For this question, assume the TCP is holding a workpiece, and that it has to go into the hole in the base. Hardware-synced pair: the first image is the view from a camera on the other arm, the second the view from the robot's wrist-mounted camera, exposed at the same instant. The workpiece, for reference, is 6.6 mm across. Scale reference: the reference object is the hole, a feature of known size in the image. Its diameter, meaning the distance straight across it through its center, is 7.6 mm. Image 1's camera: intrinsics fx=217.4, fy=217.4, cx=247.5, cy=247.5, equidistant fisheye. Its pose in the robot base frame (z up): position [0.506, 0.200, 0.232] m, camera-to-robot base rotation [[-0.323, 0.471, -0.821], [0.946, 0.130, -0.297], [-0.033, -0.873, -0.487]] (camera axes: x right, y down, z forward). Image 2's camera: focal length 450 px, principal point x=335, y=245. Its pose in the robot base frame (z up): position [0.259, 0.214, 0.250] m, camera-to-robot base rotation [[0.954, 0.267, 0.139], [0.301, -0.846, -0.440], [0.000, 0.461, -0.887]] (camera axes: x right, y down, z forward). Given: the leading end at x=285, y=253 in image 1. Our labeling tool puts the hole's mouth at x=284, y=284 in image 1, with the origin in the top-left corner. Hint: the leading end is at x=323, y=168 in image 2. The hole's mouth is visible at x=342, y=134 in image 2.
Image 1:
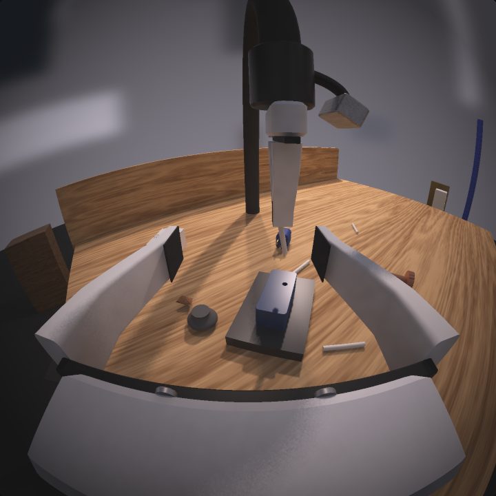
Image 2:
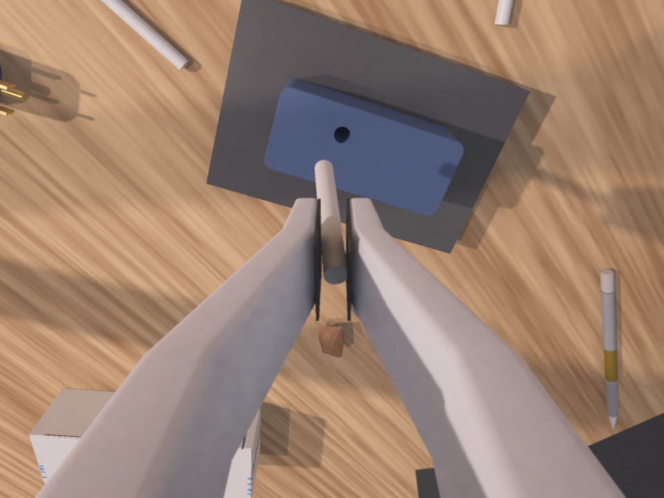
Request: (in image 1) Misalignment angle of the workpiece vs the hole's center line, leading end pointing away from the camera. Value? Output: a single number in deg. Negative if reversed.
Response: 6
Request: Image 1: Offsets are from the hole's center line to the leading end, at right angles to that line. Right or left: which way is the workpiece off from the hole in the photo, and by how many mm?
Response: Left, 2.5 mm
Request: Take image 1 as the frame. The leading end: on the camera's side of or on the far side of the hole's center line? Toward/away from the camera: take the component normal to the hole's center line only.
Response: Far side
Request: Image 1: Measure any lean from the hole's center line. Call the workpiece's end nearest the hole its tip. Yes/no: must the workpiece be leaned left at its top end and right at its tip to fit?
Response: no
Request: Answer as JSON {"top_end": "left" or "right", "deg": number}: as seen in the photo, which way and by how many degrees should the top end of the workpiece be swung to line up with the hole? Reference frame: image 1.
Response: {"top_end": "right", "deg": 10}
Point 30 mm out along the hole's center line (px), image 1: x=286, y=265
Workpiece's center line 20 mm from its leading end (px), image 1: x=283, y=239
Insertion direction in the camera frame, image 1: [0.03, 0.87, 0.49]
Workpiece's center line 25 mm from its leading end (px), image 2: x=328, y=206
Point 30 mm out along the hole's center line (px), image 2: x=343, y=153
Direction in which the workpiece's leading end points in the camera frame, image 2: [-0.08, -0.62, 0.78]
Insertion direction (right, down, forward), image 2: [0.00, -0.46, 0.89]
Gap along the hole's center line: 44.3 mm
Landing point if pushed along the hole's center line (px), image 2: x=326, y=137
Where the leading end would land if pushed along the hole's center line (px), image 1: x=283, y=280
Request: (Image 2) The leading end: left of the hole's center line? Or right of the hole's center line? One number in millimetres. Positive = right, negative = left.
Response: -7.3
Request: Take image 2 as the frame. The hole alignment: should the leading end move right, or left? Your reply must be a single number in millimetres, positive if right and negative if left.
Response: 7.3
